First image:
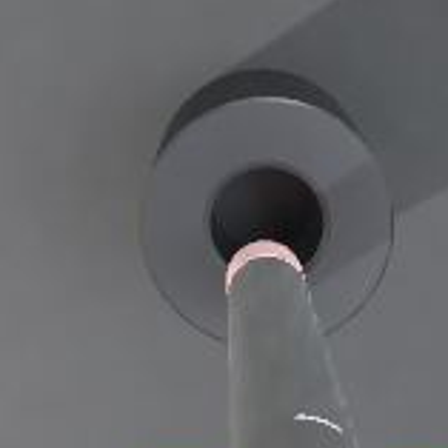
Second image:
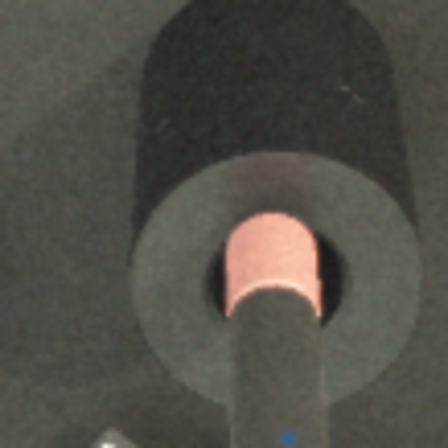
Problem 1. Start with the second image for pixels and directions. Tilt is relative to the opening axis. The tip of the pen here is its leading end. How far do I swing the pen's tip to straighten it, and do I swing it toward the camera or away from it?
3°, away from the camera
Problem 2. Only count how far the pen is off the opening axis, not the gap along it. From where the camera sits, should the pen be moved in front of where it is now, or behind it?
behind
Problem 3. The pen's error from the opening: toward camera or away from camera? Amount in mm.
Toward camera, 5.4 mm.
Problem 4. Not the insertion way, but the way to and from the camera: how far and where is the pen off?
5.4 mm too close to the camera
